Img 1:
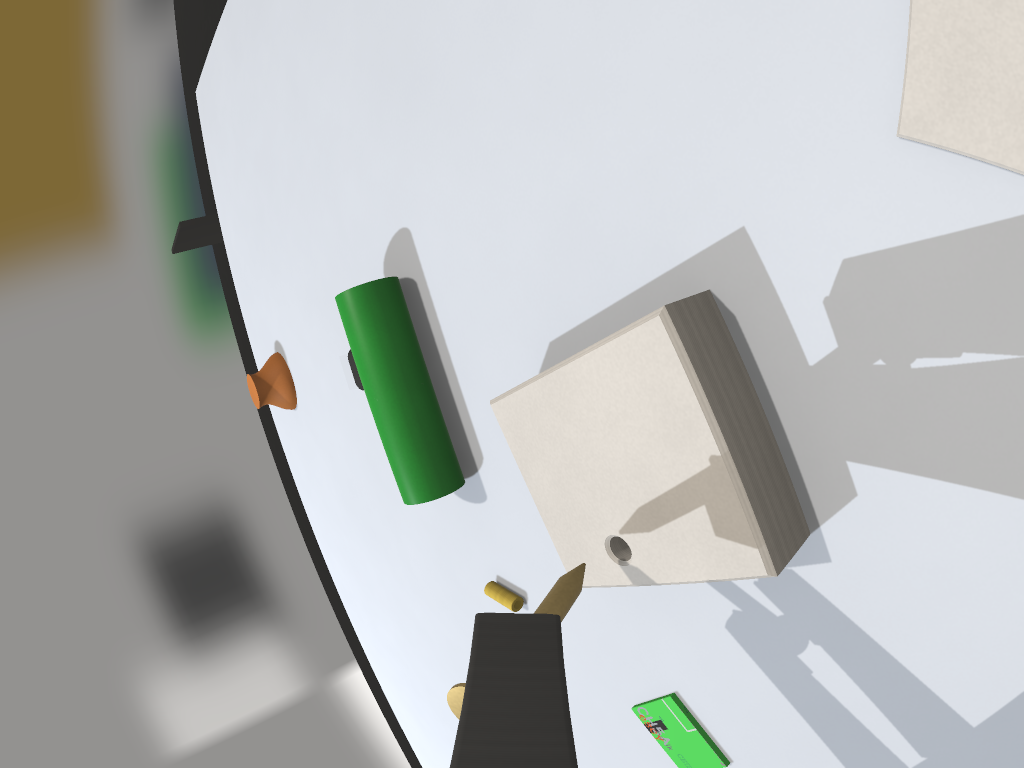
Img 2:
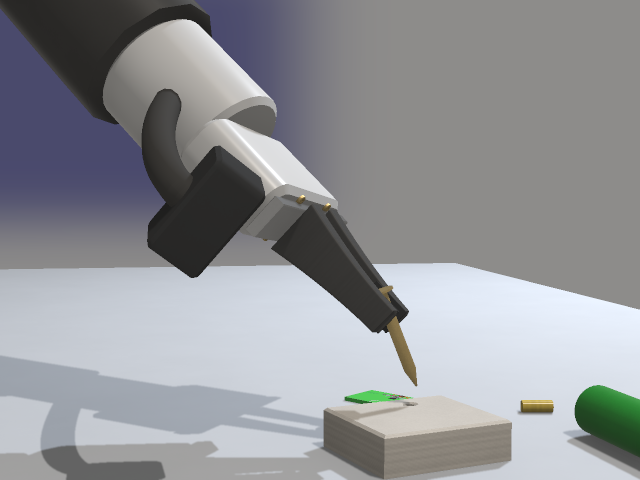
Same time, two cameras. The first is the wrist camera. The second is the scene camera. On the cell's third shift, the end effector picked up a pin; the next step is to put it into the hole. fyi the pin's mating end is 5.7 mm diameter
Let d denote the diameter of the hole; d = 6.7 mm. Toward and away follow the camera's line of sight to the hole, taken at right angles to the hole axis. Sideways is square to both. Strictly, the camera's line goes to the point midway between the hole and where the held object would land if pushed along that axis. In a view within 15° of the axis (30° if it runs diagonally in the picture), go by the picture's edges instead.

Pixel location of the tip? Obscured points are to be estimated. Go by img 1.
(584, 564)
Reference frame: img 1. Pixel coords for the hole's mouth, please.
(618, 550)
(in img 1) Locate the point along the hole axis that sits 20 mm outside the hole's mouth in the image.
(557, 594)
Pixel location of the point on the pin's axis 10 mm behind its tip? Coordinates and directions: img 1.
(567, 589)
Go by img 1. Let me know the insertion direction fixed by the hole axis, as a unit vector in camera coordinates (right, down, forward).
[0.74, -0.30, 0.60]
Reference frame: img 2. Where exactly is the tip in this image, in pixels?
(416, 386)
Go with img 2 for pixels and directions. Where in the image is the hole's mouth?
(409, 403)
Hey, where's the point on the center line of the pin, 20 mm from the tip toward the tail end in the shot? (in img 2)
(401, 346)
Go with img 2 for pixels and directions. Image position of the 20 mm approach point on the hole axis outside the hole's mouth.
(409, 361)
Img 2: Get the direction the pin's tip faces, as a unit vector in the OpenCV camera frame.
[0.36, 0.93, 0.09]
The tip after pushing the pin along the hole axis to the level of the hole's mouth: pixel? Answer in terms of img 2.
(416, 403)
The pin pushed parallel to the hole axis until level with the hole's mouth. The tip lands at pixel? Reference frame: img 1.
(607, 547)
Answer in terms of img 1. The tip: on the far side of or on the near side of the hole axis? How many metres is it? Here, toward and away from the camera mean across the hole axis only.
Far side, 0.003 m
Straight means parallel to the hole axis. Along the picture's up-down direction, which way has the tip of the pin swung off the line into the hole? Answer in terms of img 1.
Upward
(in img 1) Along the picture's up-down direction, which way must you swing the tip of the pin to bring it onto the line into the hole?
Downward
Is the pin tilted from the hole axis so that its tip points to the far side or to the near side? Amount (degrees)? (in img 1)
Far side, 17 degrees
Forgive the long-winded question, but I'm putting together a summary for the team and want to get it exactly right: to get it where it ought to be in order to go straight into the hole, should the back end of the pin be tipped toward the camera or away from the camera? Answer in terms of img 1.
Away
